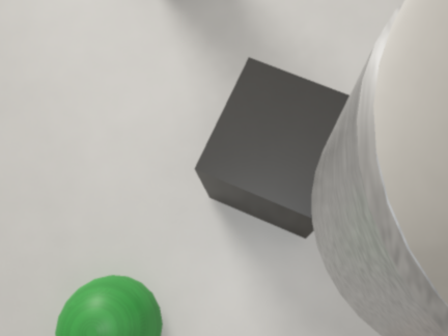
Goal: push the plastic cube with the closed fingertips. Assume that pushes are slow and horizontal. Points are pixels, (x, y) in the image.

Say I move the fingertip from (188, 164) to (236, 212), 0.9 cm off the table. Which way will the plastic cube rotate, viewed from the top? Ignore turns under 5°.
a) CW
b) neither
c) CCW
c
